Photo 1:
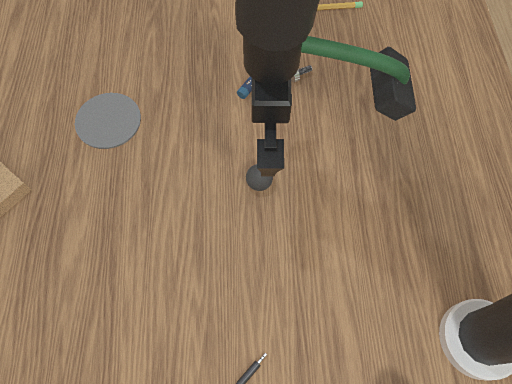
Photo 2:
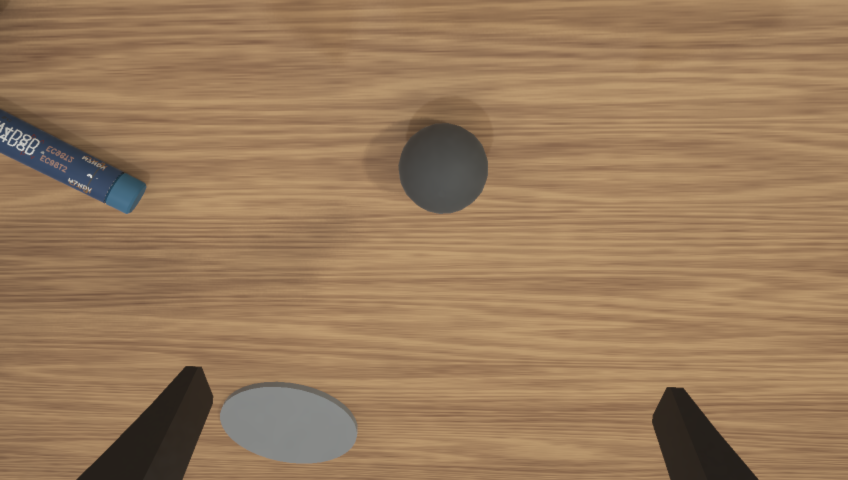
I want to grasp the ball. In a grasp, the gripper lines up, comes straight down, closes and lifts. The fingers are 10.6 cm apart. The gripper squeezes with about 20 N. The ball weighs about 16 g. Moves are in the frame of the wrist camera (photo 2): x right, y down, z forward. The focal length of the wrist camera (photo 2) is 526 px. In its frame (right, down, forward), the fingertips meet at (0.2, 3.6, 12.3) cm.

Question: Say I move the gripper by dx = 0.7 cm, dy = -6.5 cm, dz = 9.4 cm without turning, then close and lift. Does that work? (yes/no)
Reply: yes

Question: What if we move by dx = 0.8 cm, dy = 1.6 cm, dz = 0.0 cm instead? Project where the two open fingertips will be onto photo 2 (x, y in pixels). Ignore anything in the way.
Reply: (240, 447) and (692, 468)

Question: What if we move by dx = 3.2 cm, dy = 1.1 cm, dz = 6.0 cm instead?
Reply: (369, 366) and (673, 379)

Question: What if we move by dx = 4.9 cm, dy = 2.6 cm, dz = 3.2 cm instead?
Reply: (416, 439) and (778, 456)

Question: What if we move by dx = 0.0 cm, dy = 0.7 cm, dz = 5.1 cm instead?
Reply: (270, 361) and (589, 374)

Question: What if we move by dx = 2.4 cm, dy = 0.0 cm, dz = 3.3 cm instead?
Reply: (332, 351) and (689, 366)

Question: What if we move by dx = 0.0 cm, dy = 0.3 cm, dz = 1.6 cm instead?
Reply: (232, 377) and (632, 395)
